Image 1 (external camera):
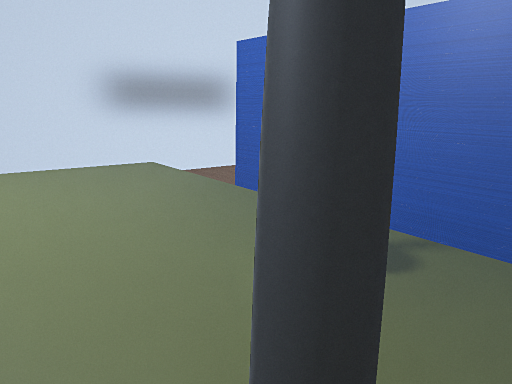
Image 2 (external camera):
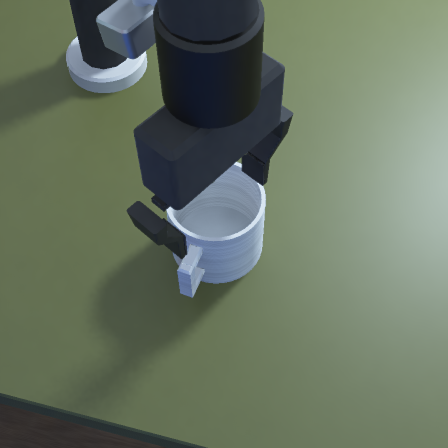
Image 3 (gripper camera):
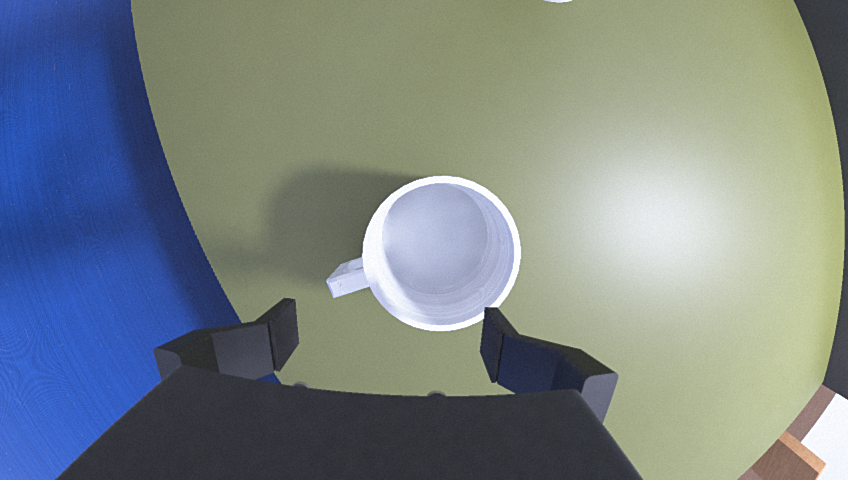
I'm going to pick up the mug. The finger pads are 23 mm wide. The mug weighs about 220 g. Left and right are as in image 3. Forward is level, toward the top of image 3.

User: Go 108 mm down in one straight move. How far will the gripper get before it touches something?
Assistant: About 37 mm
